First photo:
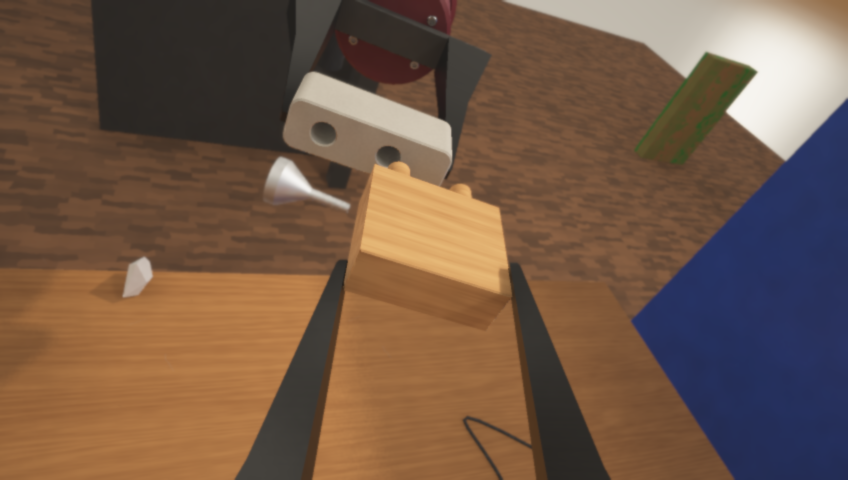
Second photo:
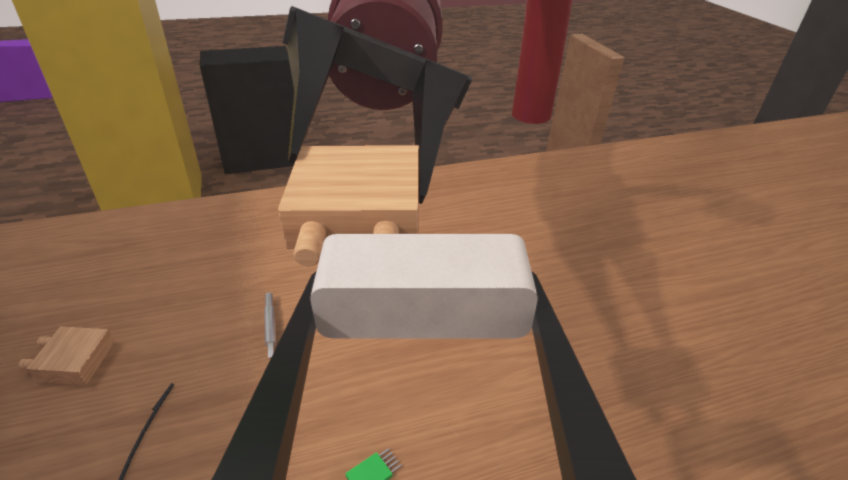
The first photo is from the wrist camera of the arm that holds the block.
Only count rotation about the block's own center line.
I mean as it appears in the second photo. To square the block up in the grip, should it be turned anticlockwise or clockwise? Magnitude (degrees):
clockwise, 22°
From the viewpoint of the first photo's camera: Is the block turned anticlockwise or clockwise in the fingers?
clockwise
